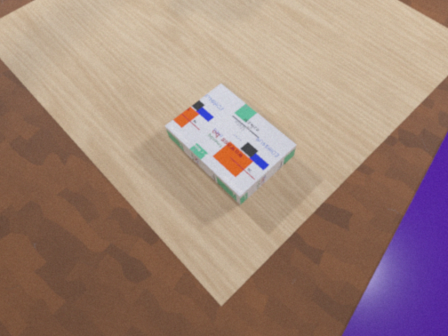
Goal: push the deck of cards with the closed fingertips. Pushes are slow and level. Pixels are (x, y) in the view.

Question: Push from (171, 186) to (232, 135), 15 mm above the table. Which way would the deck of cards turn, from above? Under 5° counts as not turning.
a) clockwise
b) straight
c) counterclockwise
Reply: b
